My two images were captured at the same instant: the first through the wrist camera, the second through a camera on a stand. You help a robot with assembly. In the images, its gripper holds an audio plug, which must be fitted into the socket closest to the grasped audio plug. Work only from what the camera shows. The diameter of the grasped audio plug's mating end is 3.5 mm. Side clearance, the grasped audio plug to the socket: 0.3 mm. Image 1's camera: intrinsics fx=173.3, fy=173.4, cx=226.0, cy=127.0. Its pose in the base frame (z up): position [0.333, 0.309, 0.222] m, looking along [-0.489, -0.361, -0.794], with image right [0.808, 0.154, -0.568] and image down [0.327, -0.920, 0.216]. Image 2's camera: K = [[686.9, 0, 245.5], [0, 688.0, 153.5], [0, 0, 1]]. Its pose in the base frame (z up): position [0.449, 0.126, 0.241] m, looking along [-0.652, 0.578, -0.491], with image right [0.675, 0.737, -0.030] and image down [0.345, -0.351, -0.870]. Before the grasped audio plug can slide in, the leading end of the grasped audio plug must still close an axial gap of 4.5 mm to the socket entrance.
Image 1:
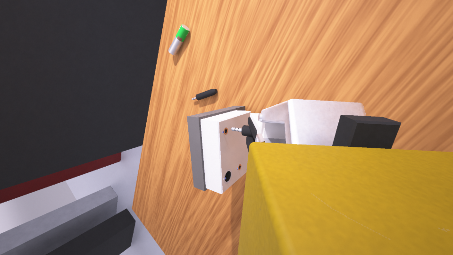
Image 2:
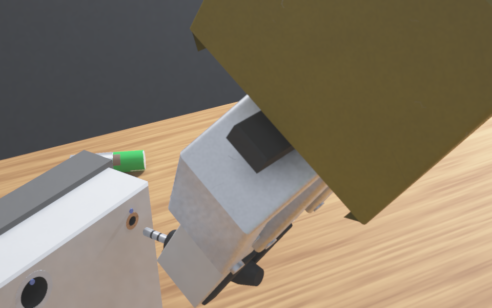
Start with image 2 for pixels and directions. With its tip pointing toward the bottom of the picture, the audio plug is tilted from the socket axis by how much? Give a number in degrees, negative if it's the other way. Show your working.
Tip at [144, 231]
50 mm back along its center line: [247, 272]
If it were straight, that would be at [247, 272]
The difference has a component of 0.0 px toward the bottom of the picture
At about 2.76 px/mm, that's 0.0 / 2.76 = 0.0 mm
Its tail end leans asin(0.0 / 50) = 0° that way
So: 0
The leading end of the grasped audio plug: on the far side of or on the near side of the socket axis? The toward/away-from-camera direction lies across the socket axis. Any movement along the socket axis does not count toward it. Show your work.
Image 2: tip at [144, 231], socket at [132, 220]
Image 1: tip at [231, 128], socket at [225, 131]
Let g be the gap along the axis, d the offset away from image 2's camera, and s the offset downward in image 2
s ≈ 1.9 mm
In image 2 it looks 6.2 mm out along the axis: 0.8 g + 0.6 d = 6.2
In image 1 it looks -3.0 mm across the axis (down is positive): -0.89 d + 0.45 s = -3.0
Solving: g = 4.5 mm, d = 4.3 mm
So: far side
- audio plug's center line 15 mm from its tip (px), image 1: [244, 130]
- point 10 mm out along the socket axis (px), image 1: [234, 132]
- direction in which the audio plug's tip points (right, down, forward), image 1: [-0.82, -0.10, 0.56]
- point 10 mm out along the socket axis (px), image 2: [151, 228]
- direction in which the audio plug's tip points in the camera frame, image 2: [-0.83, -0.25, 0.50]
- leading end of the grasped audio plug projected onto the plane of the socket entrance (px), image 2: [136, 227]
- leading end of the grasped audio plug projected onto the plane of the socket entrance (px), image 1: [228, 128]
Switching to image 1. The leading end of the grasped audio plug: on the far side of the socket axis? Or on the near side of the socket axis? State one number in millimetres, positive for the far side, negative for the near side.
3.7
